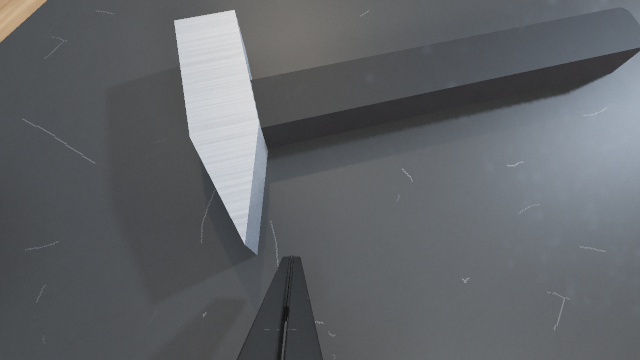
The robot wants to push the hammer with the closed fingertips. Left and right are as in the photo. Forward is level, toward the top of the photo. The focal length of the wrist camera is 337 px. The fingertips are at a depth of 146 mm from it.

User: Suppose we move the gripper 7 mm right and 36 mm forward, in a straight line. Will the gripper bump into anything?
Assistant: No.
